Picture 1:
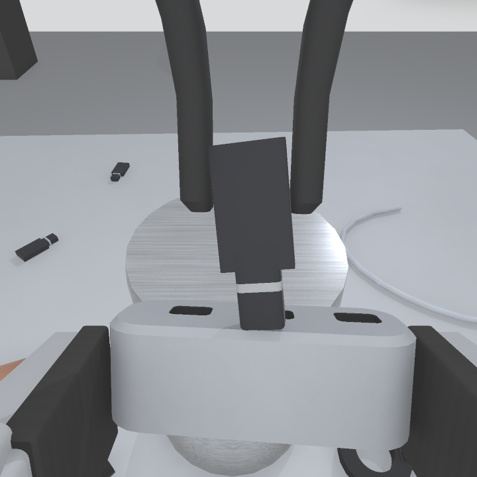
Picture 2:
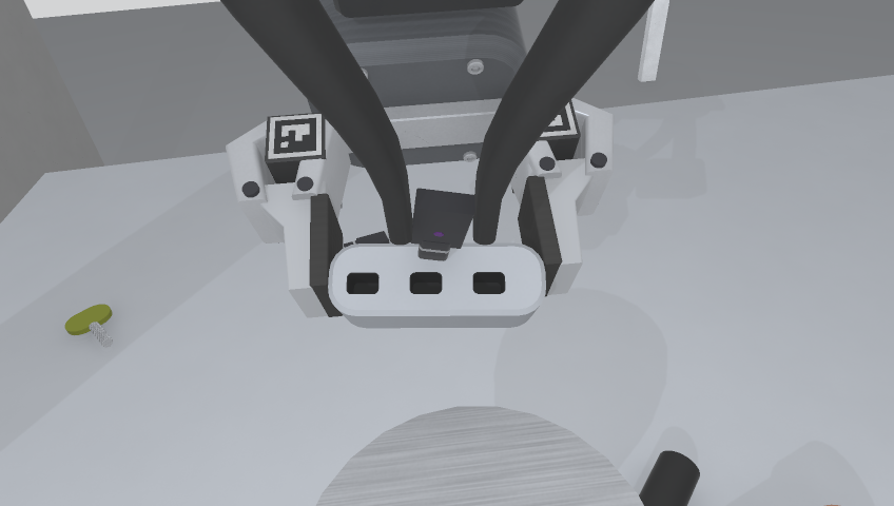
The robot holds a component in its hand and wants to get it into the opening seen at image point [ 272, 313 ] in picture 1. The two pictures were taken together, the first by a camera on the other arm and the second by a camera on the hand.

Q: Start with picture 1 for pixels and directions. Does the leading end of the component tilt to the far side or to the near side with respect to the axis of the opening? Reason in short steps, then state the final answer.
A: Leading end at [263, 324]
30 mm back along its center line: [247, 148]
If it were straight, that would be at [267, 148]
The difference has a component of 1.0 px to the near side
At about 0.92 px/mm, that's 1.0 / 0.92 = 1.1 mm
Its tail end leans asin(1.1 / 30) = 2° that way, so its leading end points to the far side
Answer: Far side
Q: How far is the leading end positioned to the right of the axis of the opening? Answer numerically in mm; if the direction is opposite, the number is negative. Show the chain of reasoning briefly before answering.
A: Leading end at [263, 324], opening at [272, 313]
Gap along the axis ≈ 0.6 mm
Pushed straight in, it lands at [263, 327]
Its miss has a component of 8.7 px left
Scale that way ≈ 5.45 px/mm
Offset = 8.7 / 5.45 = 1.6 mm
Answer: -1.6
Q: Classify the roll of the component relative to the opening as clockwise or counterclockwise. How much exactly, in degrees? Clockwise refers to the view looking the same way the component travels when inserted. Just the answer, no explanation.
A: 5° clockwise
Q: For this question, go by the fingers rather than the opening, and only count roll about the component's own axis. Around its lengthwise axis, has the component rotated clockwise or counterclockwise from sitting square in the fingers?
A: Clockwise
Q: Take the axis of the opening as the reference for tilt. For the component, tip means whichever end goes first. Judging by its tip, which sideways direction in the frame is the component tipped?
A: Right
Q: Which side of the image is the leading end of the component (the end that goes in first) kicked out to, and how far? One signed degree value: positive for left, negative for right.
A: -6°
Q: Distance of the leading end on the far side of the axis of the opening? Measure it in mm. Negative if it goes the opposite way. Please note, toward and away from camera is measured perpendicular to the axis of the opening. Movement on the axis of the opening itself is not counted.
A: -8.4
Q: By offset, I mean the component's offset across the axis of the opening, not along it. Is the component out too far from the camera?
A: No
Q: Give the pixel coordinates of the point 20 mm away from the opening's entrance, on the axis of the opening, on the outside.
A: [275, 211]
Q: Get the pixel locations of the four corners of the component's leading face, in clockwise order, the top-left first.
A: [243, 320], [285, 318], [285, 329], [239, 330]
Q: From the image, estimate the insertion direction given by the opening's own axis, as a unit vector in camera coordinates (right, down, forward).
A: [-0.02, 0.99, 0.11]
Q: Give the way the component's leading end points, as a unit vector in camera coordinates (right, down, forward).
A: [0.10, 0.99, 0.13]
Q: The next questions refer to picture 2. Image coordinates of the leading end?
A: [432, 251]
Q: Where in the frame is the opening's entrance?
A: [425, 283]
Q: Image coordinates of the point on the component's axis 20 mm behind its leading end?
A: [440, 221]
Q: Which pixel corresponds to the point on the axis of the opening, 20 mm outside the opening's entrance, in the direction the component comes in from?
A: [422, 260]
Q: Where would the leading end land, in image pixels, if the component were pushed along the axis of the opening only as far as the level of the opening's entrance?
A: [433, 251]
